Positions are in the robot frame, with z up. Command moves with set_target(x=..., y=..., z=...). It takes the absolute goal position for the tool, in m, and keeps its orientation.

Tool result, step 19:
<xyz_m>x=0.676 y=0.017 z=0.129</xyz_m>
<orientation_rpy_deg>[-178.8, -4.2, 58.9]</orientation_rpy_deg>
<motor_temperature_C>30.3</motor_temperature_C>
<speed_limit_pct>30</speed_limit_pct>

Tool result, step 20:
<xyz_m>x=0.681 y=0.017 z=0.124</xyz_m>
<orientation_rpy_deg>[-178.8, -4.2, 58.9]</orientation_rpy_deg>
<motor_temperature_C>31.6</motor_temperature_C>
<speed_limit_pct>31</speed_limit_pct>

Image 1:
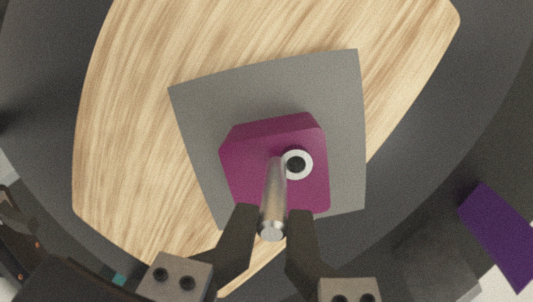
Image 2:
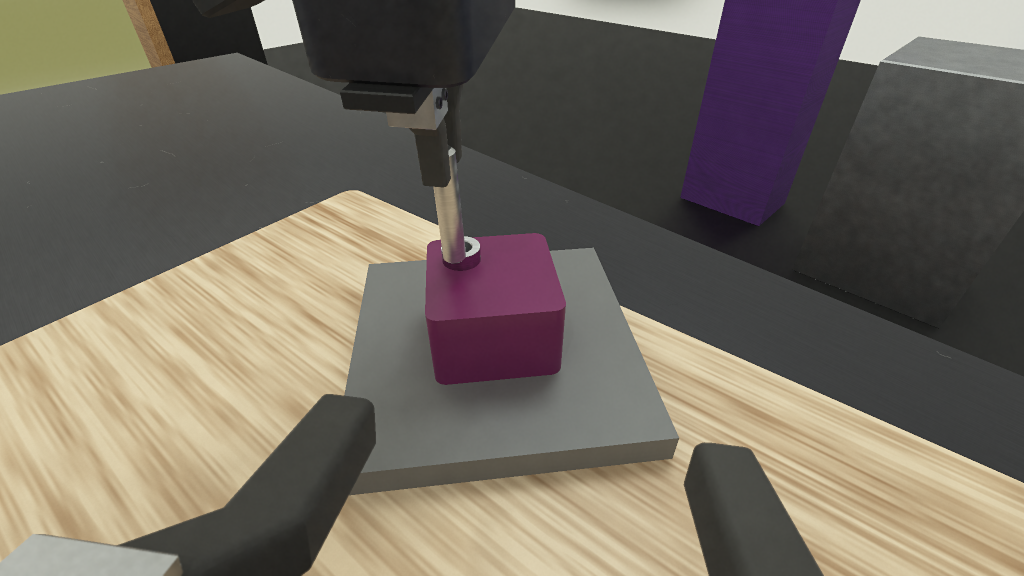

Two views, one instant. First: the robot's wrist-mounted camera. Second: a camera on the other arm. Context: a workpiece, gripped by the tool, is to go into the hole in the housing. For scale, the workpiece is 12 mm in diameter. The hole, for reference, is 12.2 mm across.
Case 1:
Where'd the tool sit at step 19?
x=0.676 y=0.017 z=0.129
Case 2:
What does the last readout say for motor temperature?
31.6 C
